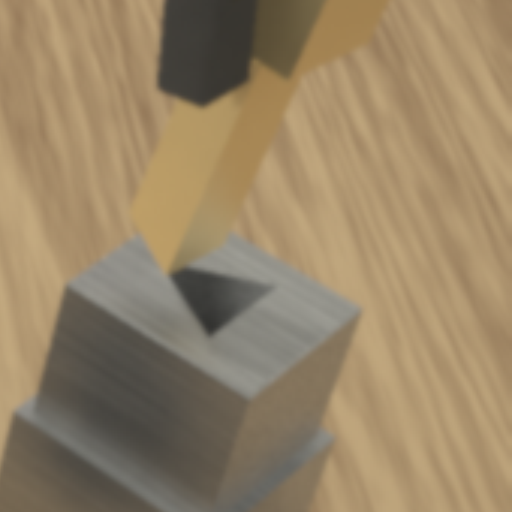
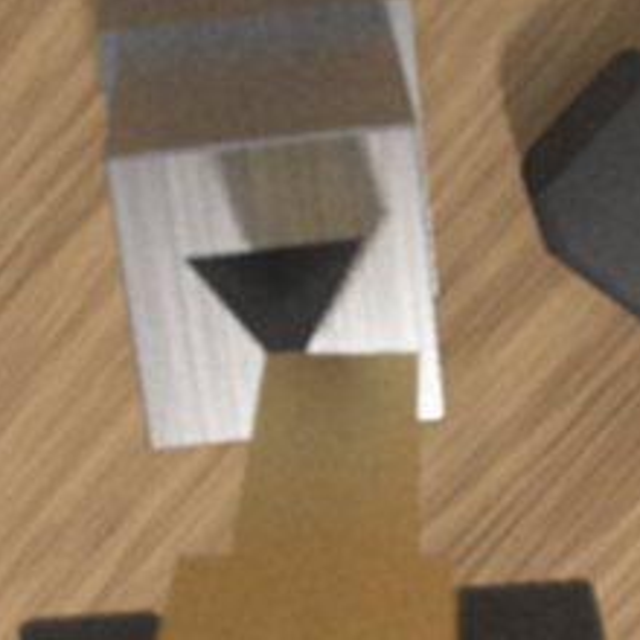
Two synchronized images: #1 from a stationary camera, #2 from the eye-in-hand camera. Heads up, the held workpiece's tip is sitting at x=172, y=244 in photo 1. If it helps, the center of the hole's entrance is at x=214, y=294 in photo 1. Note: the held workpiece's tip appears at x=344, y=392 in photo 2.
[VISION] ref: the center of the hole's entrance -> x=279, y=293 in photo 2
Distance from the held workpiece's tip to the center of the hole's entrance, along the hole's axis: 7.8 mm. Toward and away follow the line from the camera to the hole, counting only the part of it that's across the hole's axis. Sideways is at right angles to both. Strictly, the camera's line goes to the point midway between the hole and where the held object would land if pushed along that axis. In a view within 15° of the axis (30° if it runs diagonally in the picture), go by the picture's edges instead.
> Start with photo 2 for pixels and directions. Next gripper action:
Swing the held workpiece's rear end 6 deg to the right and 4 deg away from the viewer, pivoting on its tip. Twist it 3 deg anticlockwise, as seen from its rear end. Move the held workpiece 4.8 mm to the left and 5.7 mm toward the viewer. Then slide it straight in.
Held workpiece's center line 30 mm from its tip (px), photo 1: x=253, y=64
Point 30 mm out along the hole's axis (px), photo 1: x=268, y=119
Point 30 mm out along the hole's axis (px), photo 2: x=294, y=505
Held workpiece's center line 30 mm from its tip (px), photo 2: x=326, y=613
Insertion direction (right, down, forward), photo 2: [-0.02, -0.33, 0.94]
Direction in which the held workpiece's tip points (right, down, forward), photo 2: [0.10, -0.27, 0.96]
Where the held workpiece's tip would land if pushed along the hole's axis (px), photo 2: x=338, y=343
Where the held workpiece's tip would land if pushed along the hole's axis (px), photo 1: x=160, y=287
